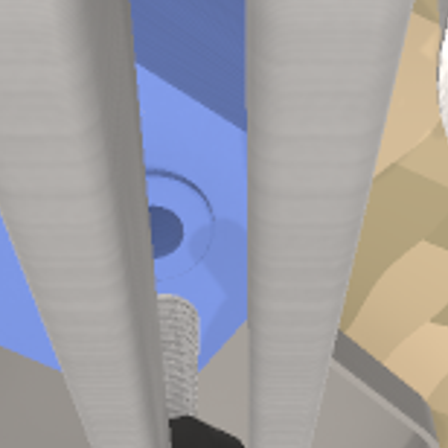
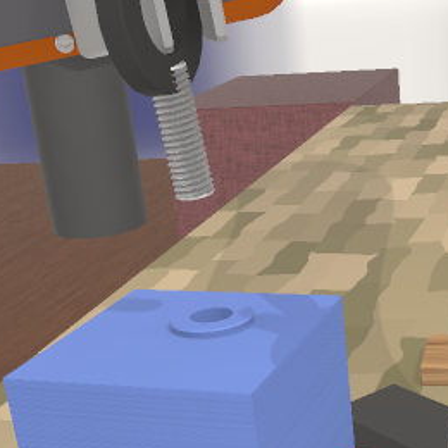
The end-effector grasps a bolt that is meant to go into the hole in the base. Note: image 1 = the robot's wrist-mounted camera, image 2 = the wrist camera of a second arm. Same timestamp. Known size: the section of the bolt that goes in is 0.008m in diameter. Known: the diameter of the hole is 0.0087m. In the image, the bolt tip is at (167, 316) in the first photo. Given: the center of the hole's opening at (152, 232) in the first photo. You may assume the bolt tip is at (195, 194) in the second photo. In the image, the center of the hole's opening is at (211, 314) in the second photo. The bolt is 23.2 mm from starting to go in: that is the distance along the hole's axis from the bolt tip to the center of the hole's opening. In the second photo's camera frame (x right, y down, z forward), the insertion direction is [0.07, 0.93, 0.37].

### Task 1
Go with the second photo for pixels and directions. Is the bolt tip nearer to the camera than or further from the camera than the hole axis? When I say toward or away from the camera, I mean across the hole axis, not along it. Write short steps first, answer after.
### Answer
The second photo: tip at (195, 194), hole at (211, 314)
The first photo: tip at (167, 316), hole at (152, 232)
Let g be the gap along the axis, d the offset away from the second photo's camera, and s the offset to the right in the second photo
s ≈ 0.1 mm
In the second photo it looks 24.0 mm out along the axis: 0.94 g + 0.33 d = 24.0
In the first photo it looks 9.7 mm out along the axis: 0.62 g - 0.78 d + 0.12 s = 9.7
Solving: g = 23.4 mm, d = 6.2 mm
Answer: further
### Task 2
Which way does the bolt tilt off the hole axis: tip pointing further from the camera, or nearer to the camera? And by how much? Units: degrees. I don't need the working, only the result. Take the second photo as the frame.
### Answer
further, 3 degrees
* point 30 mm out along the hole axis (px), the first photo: (165, 392)
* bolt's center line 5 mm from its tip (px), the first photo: (166, 346)
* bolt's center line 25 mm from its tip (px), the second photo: (166, 67)
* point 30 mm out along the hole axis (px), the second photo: (191, 166)
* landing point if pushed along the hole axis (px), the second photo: (210, 305)
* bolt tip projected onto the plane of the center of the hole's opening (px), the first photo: (157, 194)
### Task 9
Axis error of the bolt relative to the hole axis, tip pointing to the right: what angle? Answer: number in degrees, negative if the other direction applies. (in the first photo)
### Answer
6
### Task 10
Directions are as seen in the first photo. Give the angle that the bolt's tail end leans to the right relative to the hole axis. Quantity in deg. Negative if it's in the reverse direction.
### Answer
-6
